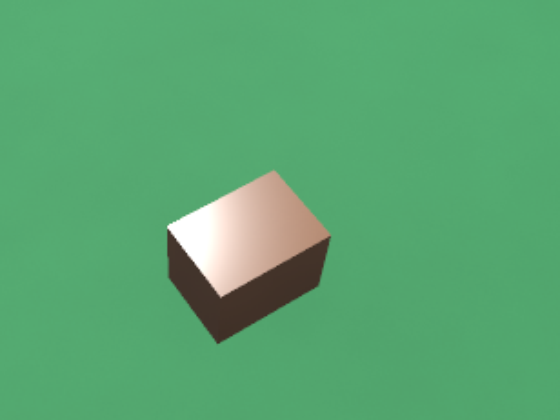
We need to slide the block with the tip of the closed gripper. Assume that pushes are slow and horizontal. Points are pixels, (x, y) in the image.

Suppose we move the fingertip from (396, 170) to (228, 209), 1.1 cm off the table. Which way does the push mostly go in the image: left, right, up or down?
left

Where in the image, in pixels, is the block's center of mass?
(245, 257)

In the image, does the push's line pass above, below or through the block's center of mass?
Above it

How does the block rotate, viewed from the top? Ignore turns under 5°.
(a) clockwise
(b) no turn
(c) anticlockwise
c
